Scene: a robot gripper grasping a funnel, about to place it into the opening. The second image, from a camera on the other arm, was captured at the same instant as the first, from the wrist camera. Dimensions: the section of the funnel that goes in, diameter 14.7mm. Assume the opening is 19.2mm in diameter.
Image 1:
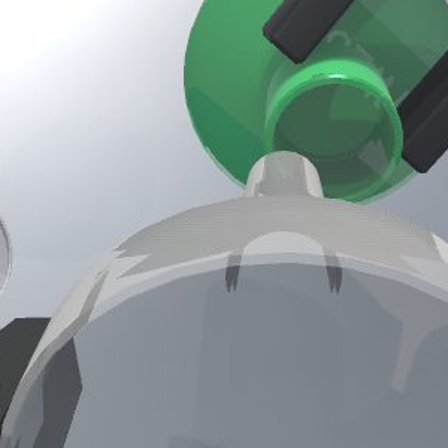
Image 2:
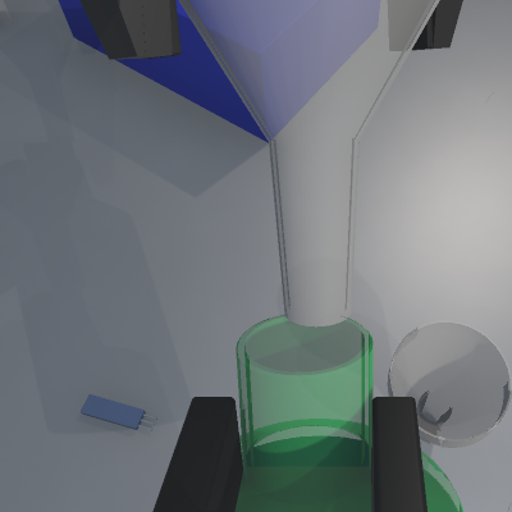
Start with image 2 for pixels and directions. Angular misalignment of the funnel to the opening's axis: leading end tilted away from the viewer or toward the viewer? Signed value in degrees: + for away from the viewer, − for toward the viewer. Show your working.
If it were straight, the funnel would be seen about 65° from end-on
It's seen about 65° from end-on
Its rear end leans 65 - 65 = 0°
=> 0

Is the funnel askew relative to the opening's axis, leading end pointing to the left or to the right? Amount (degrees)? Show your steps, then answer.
Leading end at (318, 311)
50 mm back along its center line: (311, 12)
If it were straight, that would be at (311, 12)
The difference has a component of 0.2 px to the left
At about 6.55 px/mm, that's 0.2 / 6.55 = 0.0 mm
Its rear end leans asin(0.0 / 50) = 0° that way
=> 0°

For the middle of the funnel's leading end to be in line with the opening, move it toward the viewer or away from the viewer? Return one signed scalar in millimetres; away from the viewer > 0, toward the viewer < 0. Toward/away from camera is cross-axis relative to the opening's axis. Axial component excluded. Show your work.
Image 2: leading end at (318, 311), opening at (305, 340)
Image 1: leading end at (283, 185), opening at (333, 144)
Let g be the gap along the axis, d the offset away from image 2's camera, and s the offset to the right in image 2
s ≈ 2.3 mm
In image 2 it looks 4.9 mm out along the axis: 0.88 g + 0.47 d - 0.01 s = 4.9
In image 1 it looks -9.0 mm across the axis (right is positive): -0.73 d - 0.68 s = -9.0
Solving: g = 0.2 mm, d = 10.2 mm
=> -10.2

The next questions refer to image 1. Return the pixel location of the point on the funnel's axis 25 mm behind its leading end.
(283, 258)

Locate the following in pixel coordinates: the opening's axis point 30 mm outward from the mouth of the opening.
(347, 227)

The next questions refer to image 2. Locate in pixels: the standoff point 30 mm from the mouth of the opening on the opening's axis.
(299, 155)

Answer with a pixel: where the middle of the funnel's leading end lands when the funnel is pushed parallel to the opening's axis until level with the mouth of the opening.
(318, 312)

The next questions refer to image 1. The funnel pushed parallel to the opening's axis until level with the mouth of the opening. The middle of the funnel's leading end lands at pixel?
(283, 185)

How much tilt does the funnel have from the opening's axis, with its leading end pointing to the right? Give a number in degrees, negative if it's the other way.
0

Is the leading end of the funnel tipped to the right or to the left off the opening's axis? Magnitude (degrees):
0°
